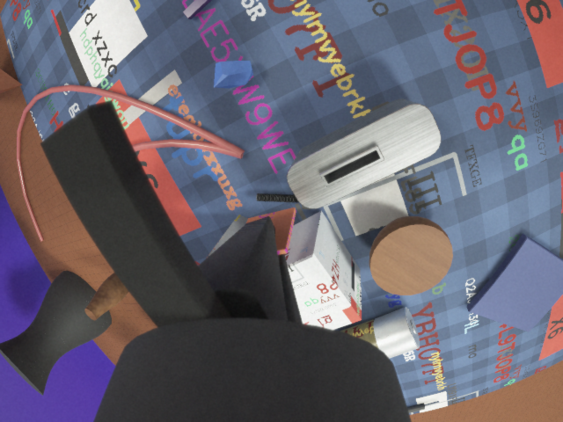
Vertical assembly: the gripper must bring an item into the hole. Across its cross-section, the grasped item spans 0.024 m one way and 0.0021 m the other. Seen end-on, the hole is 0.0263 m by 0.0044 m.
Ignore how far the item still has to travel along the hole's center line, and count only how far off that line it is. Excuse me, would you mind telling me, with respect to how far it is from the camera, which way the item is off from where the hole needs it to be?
Too far from the camera
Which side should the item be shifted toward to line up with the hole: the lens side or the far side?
the lens side
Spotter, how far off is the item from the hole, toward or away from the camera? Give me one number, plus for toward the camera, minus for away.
-32.7 mm
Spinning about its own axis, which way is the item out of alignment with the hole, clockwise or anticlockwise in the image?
It's out clockwise.
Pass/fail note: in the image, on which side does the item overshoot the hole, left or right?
Left
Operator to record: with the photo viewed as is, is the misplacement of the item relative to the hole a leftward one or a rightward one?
Leftward
